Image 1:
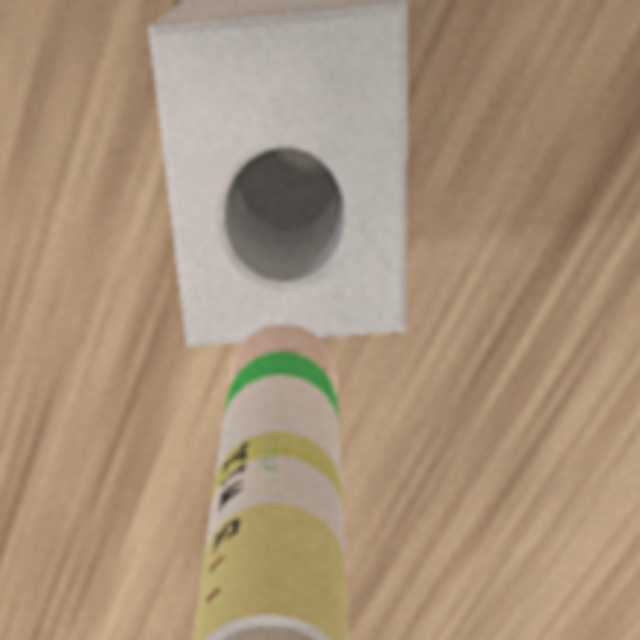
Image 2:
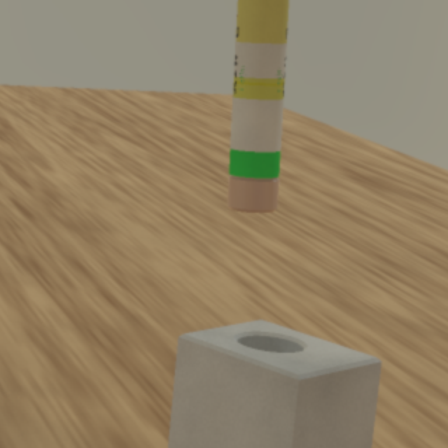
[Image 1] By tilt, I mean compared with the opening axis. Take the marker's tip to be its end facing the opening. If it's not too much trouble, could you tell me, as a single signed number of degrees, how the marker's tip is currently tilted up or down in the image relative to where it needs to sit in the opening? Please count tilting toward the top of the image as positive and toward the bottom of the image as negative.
+3°
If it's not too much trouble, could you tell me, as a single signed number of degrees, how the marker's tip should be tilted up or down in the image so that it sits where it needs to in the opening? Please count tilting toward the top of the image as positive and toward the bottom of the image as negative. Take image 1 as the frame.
-3°
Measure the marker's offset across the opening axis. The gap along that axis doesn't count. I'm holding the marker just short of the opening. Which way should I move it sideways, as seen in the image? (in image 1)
Left.
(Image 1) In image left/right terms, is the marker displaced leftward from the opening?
No
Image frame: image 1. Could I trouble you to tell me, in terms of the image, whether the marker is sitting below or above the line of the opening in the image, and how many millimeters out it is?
Below, 12.0 mm
